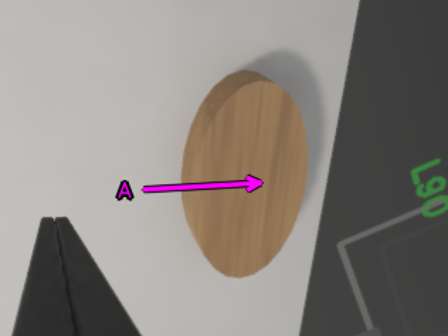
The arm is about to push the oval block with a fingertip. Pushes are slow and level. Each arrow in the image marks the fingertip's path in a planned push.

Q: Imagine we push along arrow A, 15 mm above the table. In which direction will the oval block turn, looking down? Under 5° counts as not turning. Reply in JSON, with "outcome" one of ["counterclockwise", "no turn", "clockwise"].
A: {"outcome": "no turn"}

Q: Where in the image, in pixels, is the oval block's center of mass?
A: [241, 178]

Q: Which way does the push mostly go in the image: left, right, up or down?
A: right

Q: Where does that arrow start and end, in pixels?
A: From [144, 189] to [259, 183]
